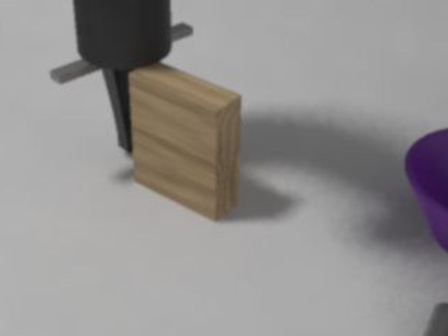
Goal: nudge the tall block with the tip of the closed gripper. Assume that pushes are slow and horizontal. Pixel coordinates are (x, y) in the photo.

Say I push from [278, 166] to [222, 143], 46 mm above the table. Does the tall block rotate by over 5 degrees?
No.
